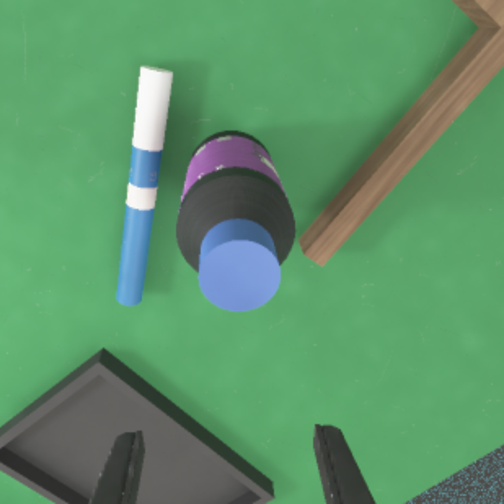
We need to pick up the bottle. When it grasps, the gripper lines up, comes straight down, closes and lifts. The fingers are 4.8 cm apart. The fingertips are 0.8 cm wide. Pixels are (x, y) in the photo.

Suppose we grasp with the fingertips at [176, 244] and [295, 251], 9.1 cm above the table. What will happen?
It's held firmly, and lifts cleanly.
